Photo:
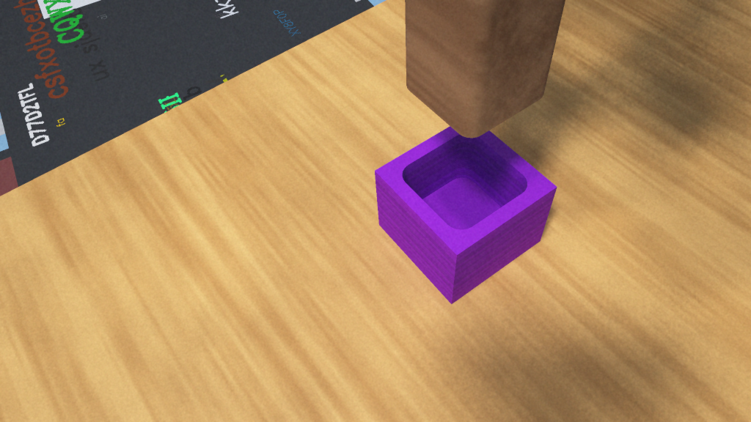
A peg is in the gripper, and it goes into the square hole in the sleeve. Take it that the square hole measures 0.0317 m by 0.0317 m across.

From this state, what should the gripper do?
It's lined up and straight, so guide it straight in.
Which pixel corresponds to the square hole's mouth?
[464, 178]
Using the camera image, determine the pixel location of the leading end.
[474, 88]
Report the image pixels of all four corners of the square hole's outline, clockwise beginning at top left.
[395, 172], [468, 128], [534, 184], [458, 235]
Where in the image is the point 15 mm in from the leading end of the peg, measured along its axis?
[478, 43]
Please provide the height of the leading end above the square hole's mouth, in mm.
38.2 mm
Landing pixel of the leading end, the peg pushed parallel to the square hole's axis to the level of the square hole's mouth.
[464, 176]
